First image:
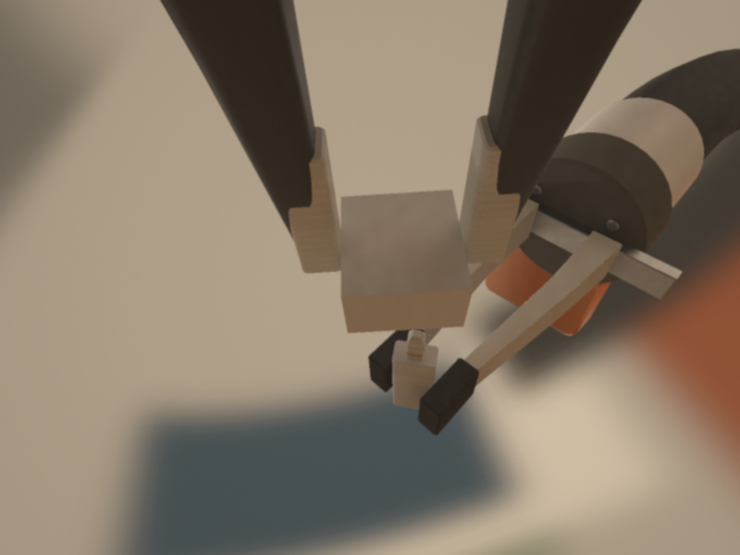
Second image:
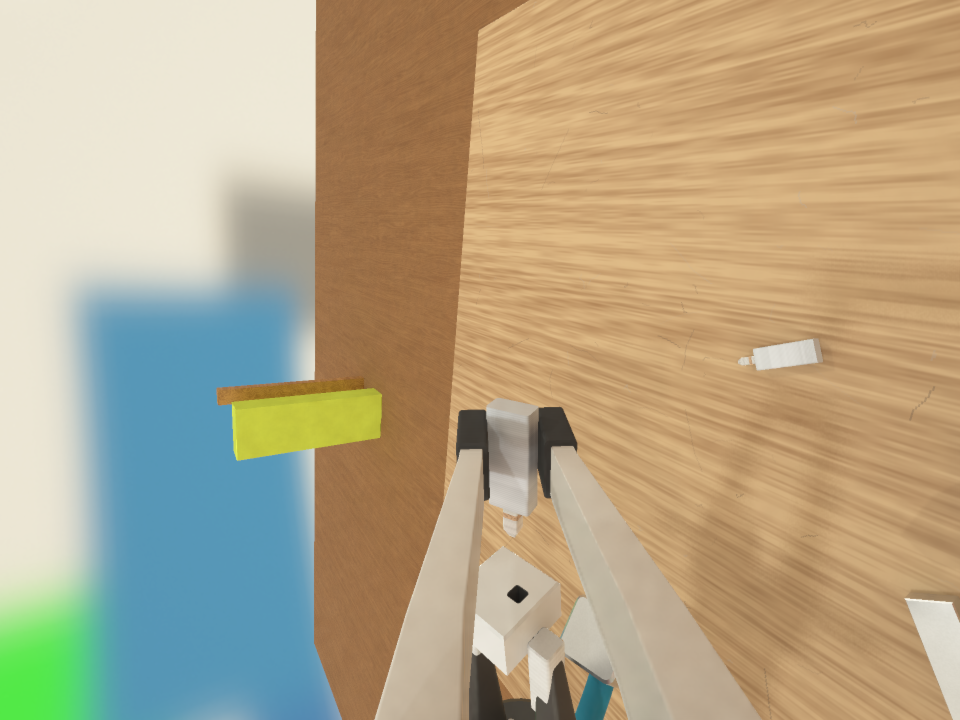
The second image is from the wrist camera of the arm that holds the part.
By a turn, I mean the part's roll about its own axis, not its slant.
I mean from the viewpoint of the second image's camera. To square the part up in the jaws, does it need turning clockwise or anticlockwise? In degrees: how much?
anticlockwise, 32.0°
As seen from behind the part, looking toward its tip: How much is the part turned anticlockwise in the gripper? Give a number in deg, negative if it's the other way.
-32.0
